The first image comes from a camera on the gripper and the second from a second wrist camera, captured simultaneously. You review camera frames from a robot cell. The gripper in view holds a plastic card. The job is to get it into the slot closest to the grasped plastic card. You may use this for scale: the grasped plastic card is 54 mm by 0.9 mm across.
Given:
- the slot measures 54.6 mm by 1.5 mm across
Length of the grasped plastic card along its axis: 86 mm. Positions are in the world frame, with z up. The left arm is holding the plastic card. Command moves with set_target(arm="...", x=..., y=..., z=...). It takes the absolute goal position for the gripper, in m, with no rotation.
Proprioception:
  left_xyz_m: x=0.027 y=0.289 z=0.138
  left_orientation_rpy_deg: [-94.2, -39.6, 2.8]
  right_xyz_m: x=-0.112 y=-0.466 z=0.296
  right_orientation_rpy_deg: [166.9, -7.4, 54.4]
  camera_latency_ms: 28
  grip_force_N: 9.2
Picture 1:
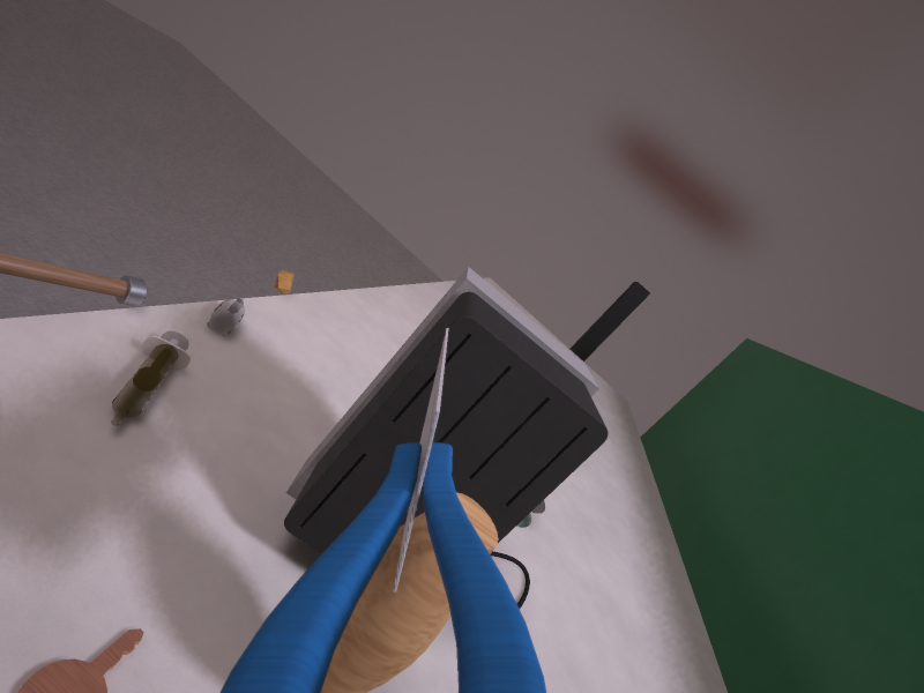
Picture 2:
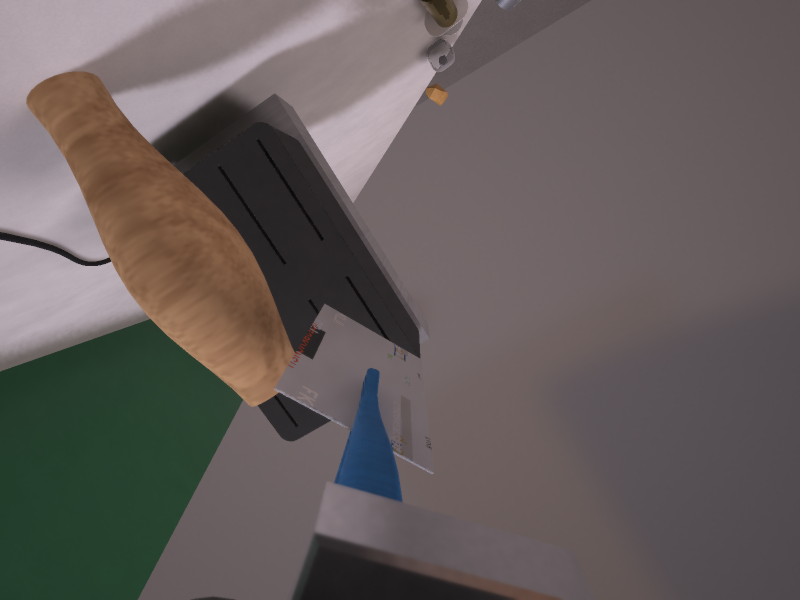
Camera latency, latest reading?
28 ms
